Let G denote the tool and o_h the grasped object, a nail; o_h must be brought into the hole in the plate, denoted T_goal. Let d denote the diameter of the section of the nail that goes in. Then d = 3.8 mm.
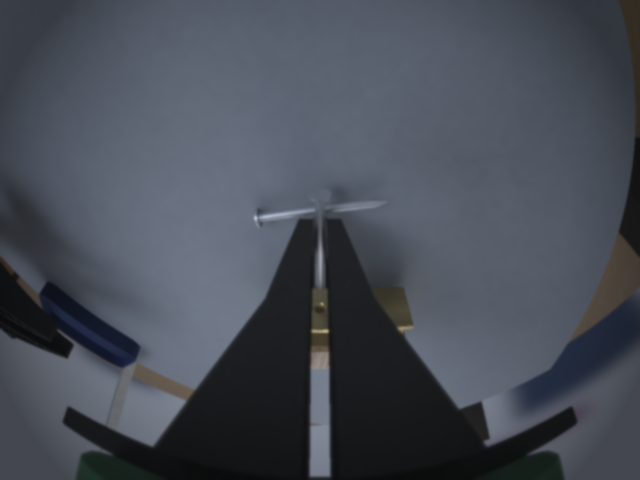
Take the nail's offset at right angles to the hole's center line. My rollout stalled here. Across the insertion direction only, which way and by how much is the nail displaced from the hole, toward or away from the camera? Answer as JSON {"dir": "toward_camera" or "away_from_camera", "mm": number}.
{"dir": "away_from_camera", "mm": 2.7}
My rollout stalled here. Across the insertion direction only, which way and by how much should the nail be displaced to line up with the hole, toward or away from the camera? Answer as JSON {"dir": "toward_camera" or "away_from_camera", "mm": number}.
{"dir": "toward_camera", "mm": 2.7}
